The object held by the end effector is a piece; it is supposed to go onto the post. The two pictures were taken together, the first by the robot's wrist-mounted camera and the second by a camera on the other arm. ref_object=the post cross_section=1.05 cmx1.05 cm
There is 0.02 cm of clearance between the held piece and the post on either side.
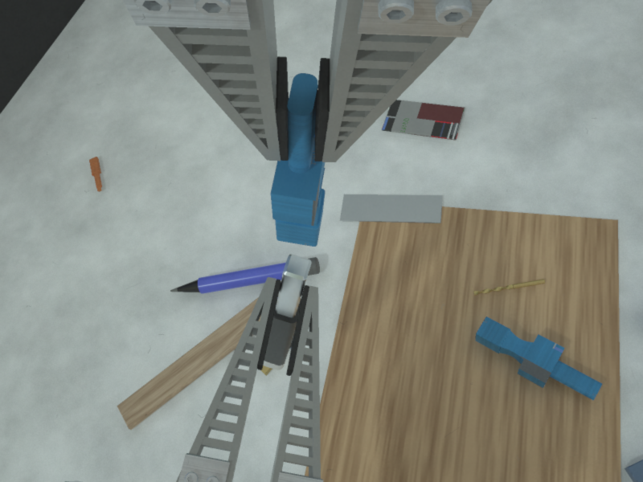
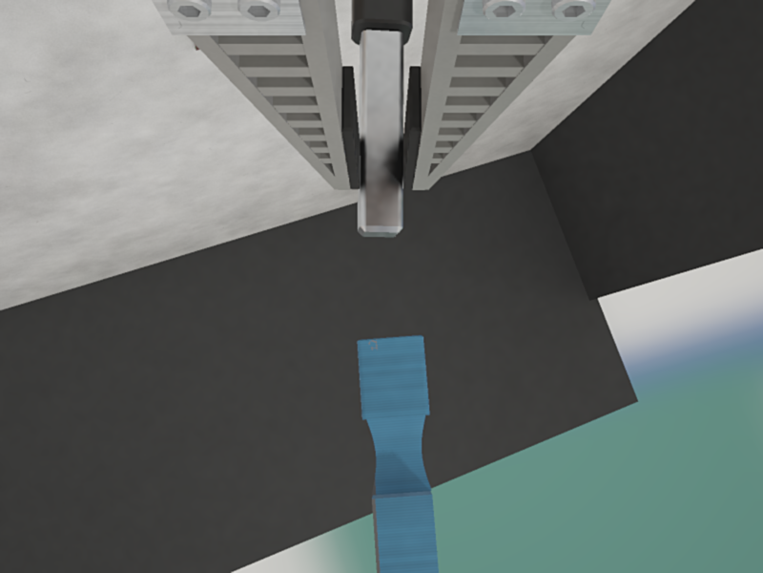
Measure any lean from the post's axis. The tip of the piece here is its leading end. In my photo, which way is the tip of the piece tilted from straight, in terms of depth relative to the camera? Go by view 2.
Away from the camera
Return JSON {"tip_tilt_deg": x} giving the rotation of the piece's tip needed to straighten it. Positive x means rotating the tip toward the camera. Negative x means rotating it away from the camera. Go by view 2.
{"tip_tilt_deg": 6.7}
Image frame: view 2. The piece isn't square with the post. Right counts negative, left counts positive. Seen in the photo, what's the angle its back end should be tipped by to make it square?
4.6°
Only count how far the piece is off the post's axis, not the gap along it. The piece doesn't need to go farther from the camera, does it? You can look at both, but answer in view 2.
No, it doesn't.
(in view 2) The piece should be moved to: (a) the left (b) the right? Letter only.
a
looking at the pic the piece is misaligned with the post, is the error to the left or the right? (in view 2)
to the right
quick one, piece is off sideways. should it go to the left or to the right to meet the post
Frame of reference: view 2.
to the left
